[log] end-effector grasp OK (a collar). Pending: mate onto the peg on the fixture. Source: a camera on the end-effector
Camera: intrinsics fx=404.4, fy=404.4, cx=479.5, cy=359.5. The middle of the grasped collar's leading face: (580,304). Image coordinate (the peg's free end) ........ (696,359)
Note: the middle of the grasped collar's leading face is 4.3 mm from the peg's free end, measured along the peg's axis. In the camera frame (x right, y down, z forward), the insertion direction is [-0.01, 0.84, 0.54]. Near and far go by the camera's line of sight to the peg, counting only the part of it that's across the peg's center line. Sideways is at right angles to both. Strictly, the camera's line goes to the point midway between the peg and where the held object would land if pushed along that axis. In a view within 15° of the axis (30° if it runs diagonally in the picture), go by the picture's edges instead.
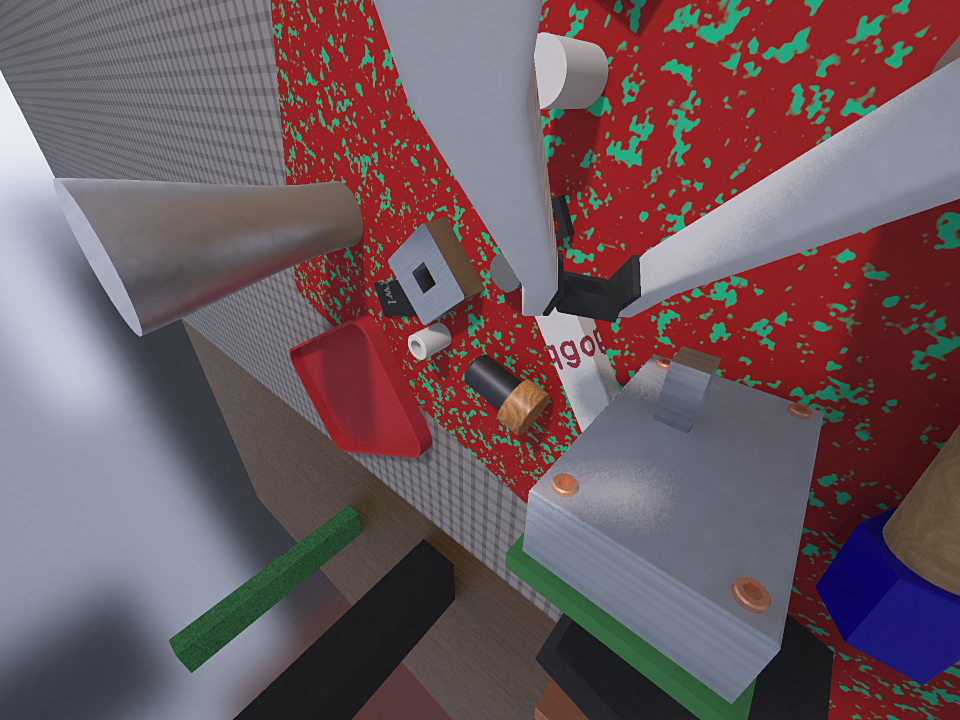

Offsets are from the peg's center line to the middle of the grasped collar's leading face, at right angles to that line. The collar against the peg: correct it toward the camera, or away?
toward the camera
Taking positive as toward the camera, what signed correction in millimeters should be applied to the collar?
+10.8 mm
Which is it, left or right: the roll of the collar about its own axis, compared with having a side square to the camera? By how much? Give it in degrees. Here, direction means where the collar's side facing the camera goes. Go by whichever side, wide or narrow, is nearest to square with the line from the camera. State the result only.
Right, 20 deg
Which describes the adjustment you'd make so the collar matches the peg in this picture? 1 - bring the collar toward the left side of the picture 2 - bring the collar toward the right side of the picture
2
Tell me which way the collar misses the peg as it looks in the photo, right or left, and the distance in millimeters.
Left, 31.2 millimeters
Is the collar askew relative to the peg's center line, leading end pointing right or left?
Left
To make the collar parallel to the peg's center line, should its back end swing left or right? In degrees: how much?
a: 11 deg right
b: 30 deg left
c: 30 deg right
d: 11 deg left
d
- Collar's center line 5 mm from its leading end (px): (586,288)
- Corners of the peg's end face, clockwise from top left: (682,346), (721,358), (711,374), (670,360)
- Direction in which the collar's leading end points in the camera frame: [-0.20, 0.81, 0.55]
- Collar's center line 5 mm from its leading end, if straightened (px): (582,287)
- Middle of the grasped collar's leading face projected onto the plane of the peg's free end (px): (578,317)
